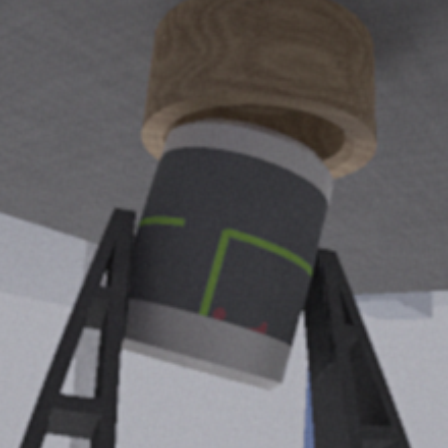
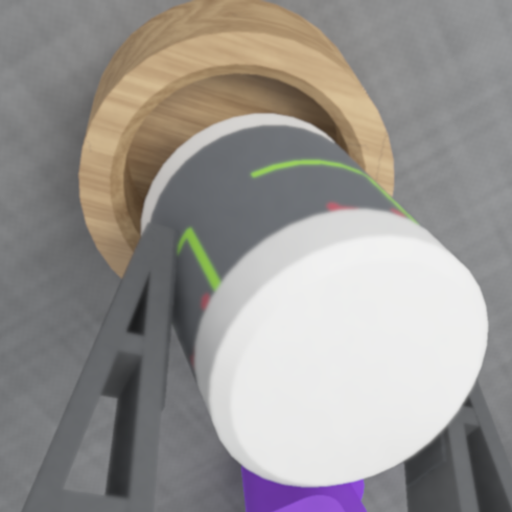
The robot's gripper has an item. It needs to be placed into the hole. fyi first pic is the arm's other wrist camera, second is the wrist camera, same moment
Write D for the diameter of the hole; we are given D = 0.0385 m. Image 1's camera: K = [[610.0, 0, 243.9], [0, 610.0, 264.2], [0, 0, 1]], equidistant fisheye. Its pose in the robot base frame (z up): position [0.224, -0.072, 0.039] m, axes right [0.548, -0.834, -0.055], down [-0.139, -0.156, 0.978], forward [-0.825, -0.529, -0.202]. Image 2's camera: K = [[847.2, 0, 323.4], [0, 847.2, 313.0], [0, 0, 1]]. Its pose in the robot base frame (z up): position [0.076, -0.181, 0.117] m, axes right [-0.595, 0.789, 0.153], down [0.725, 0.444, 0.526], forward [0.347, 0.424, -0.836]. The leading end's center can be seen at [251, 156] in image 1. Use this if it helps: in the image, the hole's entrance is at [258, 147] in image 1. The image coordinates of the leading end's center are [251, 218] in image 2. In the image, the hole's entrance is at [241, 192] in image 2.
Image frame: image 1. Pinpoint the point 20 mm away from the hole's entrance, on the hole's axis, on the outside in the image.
[254, 234]
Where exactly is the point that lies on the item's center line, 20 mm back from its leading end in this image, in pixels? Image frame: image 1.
[226, 243]
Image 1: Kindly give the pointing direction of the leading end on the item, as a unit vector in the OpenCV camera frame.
[0.26, -0.95, 0.19]
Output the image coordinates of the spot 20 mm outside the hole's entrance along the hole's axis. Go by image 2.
[250, 247]
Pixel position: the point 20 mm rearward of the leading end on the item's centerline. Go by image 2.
[290, 275]
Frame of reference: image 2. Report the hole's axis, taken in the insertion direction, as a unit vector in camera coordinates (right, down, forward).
[-0.15, -0.53, 0.84]
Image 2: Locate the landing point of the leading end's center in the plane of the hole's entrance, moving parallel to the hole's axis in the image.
[249, 209]
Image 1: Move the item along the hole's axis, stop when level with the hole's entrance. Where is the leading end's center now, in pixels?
[252, 141]
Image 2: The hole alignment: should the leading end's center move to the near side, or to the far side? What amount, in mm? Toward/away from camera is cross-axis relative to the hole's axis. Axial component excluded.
3.5 mm to the near side
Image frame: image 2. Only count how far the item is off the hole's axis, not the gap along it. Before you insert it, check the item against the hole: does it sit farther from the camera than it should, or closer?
Farther
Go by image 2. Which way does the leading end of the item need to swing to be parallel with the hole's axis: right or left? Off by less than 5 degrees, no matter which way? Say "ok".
Right
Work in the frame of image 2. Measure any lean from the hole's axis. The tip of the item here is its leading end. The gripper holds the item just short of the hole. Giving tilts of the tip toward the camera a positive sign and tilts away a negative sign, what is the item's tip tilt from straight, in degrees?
+2°
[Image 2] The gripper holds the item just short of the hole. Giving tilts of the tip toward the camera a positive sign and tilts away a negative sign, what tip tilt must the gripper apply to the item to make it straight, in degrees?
-2°
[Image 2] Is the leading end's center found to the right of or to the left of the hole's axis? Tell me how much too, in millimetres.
0.8 mm right
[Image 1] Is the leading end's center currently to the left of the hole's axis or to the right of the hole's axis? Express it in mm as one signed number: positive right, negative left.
-1.5
